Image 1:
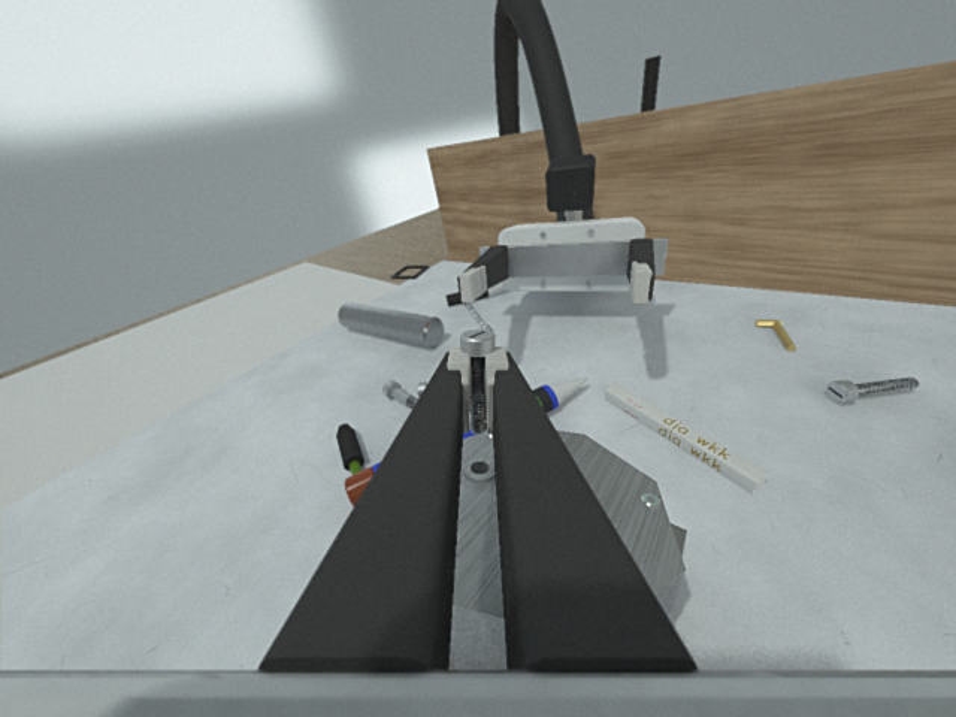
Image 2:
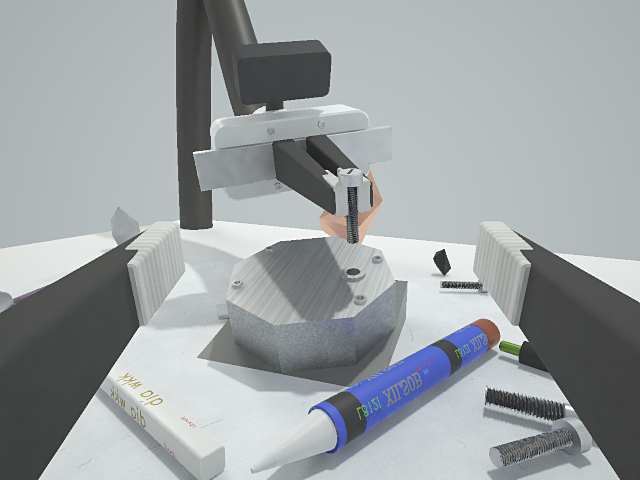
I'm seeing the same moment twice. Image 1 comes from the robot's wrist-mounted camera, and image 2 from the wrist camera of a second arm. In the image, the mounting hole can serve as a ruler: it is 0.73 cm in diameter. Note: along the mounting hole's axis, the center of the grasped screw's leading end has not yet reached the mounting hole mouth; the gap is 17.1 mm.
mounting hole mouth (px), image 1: [479, 467]
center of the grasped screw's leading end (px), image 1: [478, 429]
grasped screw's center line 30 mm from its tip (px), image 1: [477, 352]
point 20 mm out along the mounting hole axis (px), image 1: [480, 422]
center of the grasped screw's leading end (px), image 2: [353, 241]
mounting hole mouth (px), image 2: [353, 271]
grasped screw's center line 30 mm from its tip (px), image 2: [350, 184]
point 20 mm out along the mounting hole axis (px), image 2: [351, 236]
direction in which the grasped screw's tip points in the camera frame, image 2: [0.06, 0.90, 0.43]
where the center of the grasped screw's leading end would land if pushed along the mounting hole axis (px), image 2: [354, 271]
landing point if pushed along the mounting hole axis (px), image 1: [478, 467]

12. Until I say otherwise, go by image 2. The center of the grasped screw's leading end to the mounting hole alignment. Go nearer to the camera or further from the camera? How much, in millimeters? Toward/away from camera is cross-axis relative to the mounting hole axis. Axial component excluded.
nearer, 0.2 mm

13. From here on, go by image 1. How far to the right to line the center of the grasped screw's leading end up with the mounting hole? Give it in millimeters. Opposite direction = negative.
0.7
